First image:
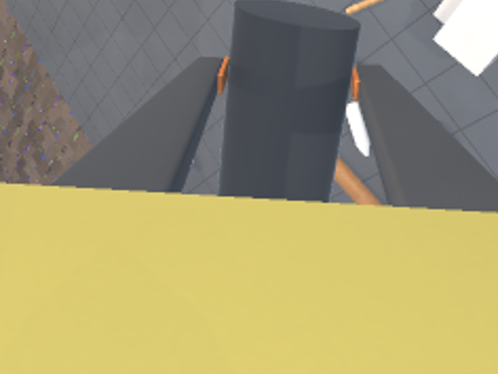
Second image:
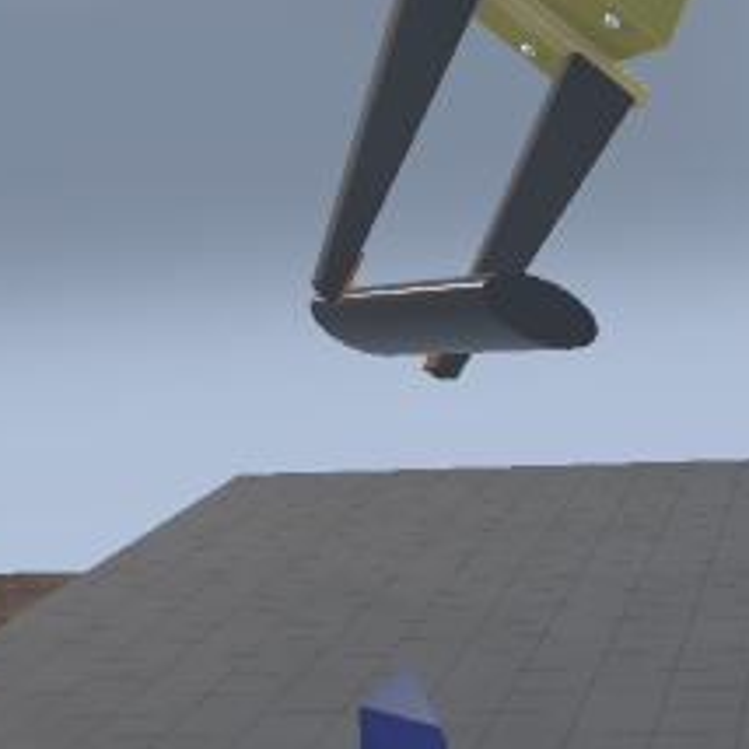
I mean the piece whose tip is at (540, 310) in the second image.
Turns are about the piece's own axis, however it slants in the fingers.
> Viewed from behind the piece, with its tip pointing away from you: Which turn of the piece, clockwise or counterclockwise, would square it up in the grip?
Counterclockwise

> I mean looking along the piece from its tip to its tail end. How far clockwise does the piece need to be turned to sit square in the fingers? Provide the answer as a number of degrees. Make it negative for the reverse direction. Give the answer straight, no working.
11

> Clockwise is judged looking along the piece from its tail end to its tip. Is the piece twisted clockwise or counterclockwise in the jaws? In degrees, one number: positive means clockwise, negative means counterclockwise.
11

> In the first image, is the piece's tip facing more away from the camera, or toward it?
Away
